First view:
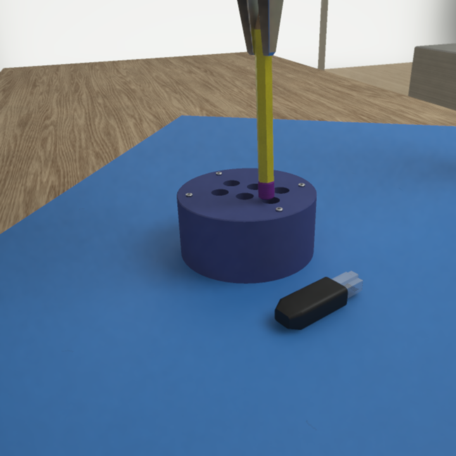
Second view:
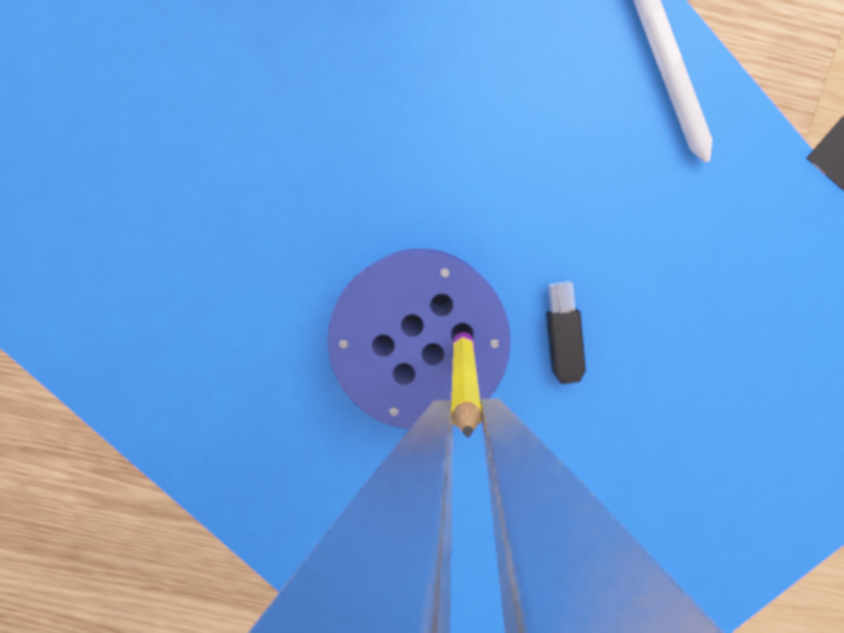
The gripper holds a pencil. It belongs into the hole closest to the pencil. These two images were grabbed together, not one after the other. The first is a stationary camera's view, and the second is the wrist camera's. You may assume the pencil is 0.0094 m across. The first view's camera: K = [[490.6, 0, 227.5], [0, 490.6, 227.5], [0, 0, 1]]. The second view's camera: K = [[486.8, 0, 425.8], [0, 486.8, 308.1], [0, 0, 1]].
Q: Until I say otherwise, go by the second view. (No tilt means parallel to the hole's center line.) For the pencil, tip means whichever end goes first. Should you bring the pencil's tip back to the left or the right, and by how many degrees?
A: The left, 3°
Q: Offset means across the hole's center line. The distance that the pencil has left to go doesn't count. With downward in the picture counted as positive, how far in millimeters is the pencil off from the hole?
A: +3.3 mm
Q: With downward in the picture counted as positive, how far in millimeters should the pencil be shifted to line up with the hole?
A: -3.3 mm
